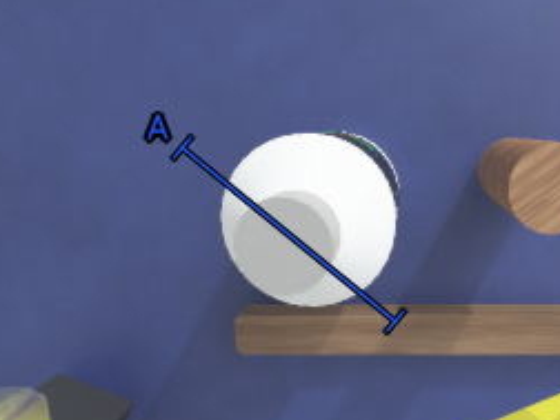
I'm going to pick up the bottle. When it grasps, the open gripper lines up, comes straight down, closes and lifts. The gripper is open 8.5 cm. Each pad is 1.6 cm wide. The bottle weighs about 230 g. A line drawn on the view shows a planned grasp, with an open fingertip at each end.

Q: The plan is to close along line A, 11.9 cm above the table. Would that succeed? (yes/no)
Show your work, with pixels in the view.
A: Open fingertips: (182, 147) and (395, 321)
Way in: clear.
The fingers overlap it by 2.1 cm from their tips.
Width at the pads: 2.7 cm
Once gripped, the pads press on it head-on.
Weight: about 230 g
Center of mass: (324, 208), 0.2 cm horizontally from the middle of where it's gripped
The pads can hold that.
Answer: yes
